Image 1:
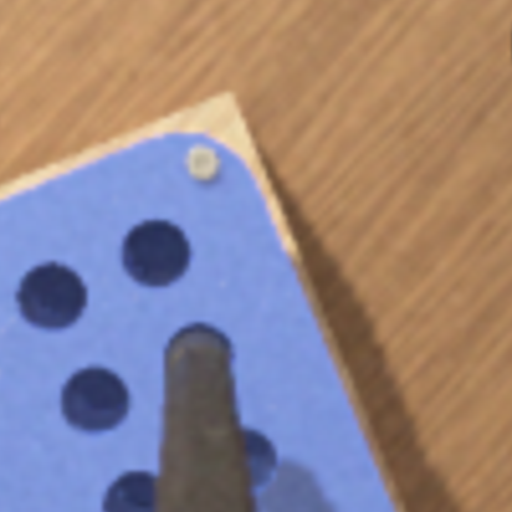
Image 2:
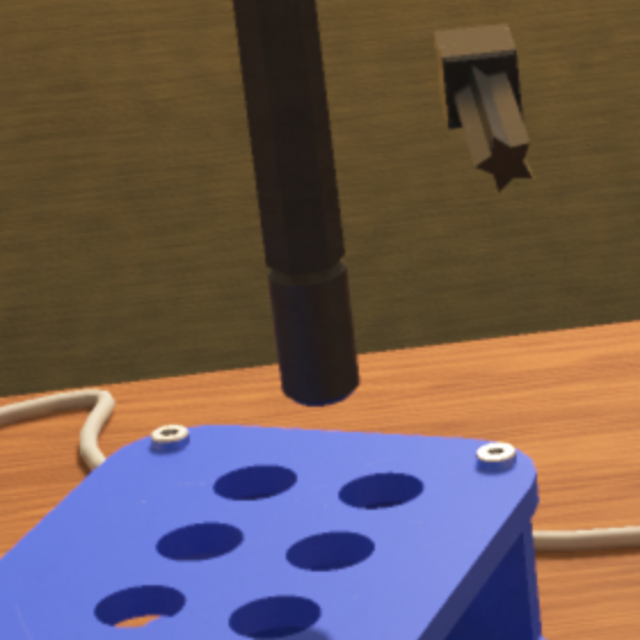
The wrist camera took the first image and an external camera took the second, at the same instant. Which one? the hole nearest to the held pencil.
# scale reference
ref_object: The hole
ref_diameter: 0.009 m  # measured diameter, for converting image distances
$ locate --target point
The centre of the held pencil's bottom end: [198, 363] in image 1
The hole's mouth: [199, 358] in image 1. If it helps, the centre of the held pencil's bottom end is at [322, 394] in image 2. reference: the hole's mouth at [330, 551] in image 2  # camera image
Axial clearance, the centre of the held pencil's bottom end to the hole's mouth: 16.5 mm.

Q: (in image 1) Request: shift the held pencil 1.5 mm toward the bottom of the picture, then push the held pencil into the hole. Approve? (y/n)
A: Yes. It's already straight, so go ahead.

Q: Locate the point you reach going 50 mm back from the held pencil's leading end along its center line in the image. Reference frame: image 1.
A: [203, 440]

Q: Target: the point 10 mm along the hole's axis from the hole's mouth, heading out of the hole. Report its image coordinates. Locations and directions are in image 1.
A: [199, 368]

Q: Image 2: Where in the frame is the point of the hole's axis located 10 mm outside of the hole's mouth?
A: [319, 460]

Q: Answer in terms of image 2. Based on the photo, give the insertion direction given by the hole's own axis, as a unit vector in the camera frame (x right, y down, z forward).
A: [0.09, 0.93, 0.34]

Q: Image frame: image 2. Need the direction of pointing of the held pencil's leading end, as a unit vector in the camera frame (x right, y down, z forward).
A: [0.09, 0.93, 0.36]

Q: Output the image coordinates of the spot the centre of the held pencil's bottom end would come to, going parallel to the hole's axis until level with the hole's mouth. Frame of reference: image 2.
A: [339, 545]

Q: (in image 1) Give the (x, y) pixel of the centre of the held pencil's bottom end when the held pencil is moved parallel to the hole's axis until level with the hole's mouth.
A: [198, 346]
